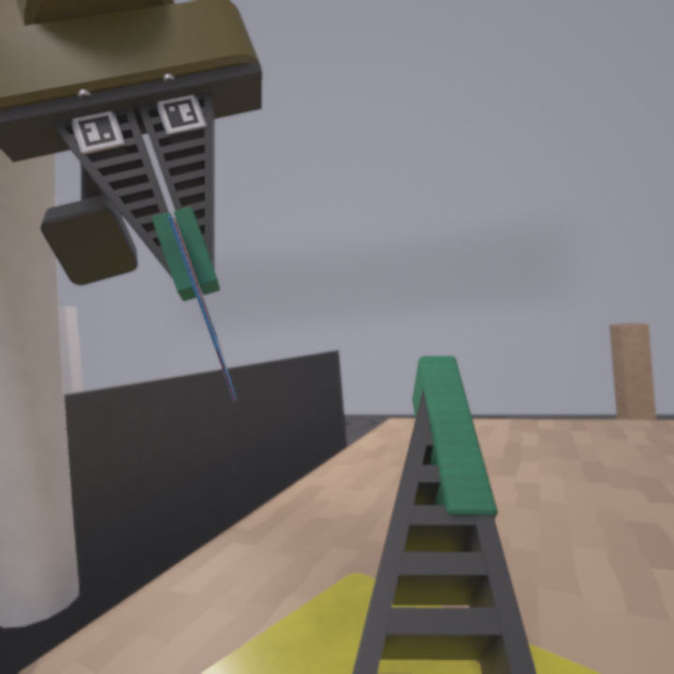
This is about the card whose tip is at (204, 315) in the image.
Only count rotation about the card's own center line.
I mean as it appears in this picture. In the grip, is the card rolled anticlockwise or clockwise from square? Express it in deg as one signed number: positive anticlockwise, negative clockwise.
0
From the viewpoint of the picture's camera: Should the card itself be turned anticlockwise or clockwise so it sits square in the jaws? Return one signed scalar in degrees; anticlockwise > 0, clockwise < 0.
0
